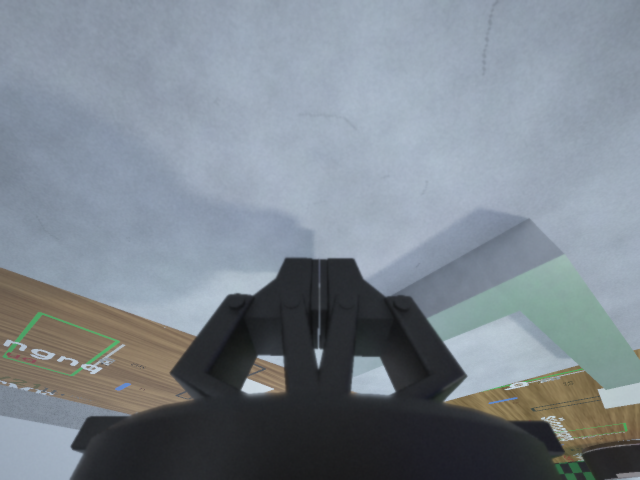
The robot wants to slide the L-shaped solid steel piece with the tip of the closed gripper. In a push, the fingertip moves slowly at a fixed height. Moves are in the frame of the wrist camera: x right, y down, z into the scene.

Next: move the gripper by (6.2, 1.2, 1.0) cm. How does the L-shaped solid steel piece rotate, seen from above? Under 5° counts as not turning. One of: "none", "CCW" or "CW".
none

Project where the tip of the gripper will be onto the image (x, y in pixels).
(473, 306)

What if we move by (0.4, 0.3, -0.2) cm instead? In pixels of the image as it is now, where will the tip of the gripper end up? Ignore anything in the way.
(329, 288)

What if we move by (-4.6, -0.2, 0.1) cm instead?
(193, 273)

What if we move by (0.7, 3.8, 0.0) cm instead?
(340, 385)

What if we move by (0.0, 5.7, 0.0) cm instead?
(319, 437)

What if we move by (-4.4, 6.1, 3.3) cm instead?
(230, 394)
